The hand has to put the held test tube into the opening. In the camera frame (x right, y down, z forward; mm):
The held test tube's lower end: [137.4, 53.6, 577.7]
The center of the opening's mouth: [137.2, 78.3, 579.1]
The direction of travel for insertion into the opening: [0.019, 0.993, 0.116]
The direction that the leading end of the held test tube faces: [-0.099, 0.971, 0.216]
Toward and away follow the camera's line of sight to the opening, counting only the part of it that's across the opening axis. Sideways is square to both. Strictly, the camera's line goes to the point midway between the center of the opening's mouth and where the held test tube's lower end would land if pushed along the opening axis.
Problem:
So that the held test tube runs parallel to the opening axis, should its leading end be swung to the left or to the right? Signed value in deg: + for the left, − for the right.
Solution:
-8
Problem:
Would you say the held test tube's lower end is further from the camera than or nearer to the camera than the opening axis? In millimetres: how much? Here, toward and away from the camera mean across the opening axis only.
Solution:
further, 1.6 mm
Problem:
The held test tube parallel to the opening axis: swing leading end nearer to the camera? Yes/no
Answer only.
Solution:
yes
